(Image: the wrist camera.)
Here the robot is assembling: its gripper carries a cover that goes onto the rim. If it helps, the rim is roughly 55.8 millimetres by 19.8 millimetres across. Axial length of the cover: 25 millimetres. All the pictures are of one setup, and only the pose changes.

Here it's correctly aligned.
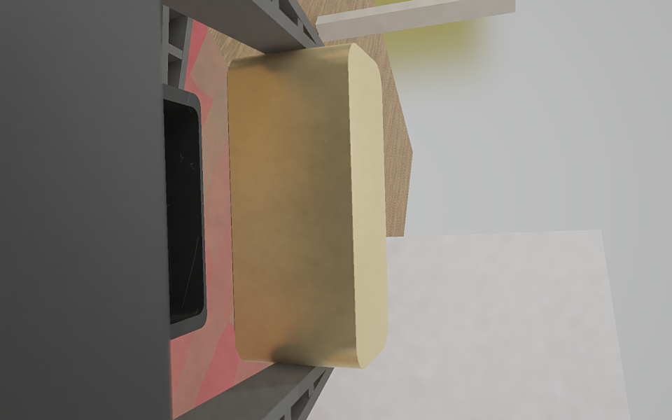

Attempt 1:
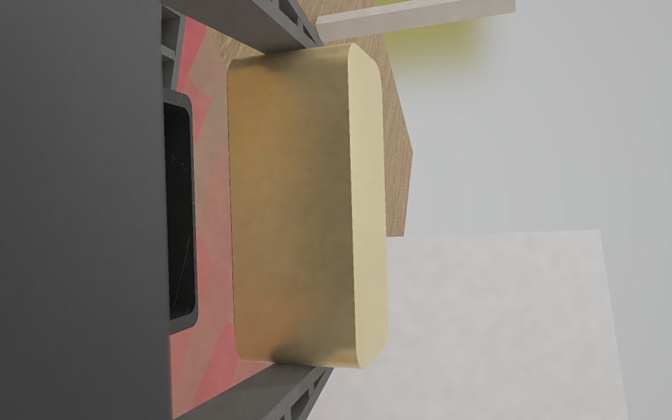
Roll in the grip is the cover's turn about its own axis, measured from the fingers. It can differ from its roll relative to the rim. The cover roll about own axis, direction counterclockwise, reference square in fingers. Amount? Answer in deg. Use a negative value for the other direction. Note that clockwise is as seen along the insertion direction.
0
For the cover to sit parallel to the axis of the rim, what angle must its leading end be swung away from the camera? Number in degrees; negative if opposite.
0
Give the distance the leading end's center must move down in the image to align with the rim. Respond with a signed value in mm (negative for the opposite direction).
-0.1
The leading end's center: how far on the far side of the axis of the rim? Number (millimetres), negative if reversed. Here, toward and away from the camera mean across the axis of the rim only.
-0.1
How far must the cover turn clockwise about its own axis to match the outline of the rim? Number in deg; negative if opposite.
0
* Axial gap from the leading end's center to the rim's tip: 22.2 mm

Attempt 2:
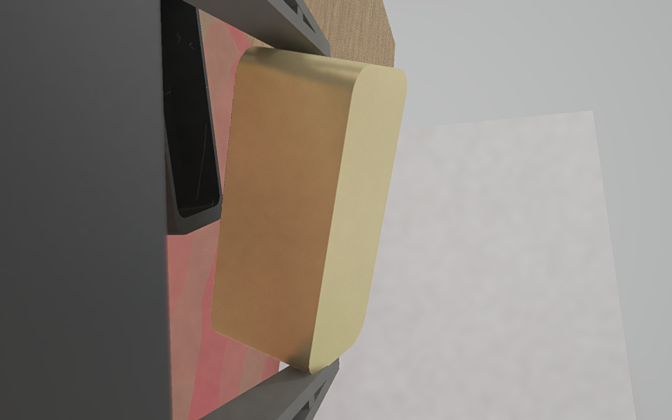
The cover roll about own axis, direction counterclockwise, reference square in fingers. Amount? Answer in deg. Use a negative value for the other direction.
9
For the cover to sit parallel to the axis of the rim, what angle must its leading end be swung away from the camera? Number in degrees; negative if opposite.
-11
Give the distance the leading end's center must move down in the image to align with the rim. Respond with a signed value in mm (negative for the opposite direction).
-21.6
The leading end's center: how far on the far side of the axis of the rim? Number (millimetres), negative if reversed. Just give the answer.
6.4
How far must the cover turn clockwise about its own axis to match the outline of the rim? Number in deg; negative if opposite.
-1
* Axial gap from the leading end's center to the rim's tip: 11.5 mm

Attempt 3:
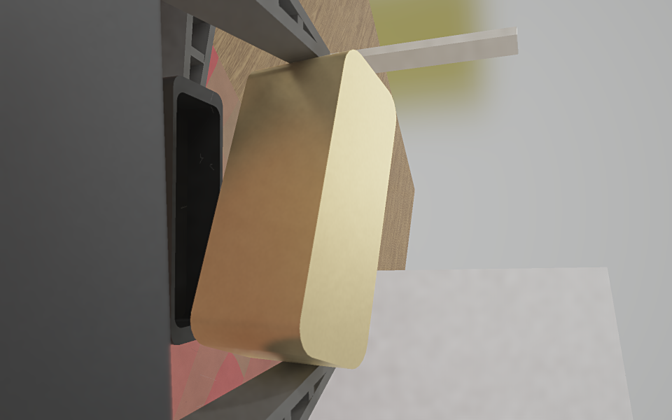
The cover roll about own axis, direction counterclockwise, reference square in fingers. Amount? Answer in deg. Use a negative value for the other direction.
-23
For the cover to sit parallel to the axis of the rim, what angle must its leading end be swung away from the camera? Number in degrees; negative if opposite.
-12
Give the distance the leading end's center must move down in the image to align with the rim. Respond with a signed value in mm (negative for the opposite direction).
-0.4
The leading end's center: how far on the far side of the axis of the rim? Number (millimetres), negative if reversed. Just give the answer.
4.2
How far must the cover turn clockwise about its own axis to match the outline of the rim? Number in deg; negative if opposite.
-19
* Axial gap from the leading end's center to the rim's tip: 11.9 mm

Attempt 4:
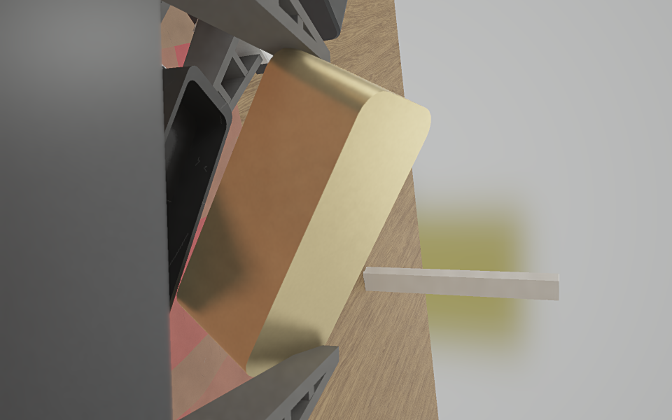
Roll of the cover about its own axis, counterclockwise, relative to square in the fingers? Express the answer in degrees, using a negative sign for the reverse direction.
-5
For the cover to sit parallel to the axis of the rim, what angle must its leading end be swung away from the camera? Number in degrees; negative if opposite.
-16
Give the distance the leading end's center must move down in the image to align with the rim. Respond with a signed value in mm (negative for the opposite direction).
0.6
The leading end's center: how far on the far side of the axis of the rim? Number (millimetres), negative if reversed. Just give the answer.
8.5
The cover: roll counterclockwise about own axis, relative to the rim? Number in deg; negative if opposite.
28
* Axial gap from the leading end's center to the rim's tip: 15.7 mm

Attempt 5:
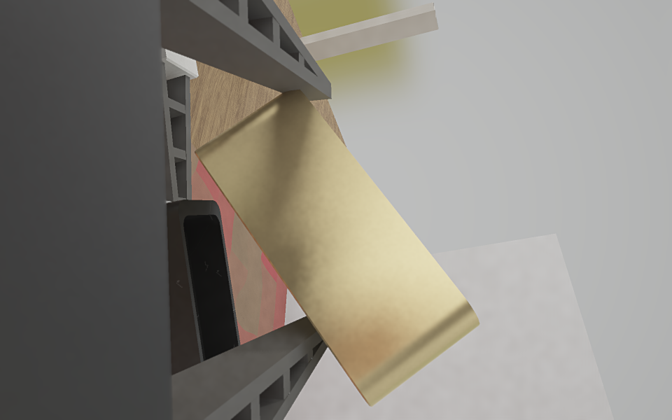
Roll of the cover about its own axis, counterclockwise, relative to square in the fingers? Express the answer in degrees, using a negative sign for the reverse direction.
-21
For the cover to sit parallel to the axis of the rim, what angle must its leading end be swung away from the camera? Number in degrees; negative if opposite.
17
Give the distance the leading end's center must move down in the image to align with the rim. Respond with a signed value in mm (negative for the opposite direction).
8.3
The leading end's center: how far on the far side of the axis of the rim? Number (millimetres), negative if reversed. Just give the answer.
-5.1
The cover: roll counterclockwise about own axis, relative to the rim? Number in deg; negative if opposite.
-12
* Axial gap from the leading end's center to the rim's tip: 17.8 mm
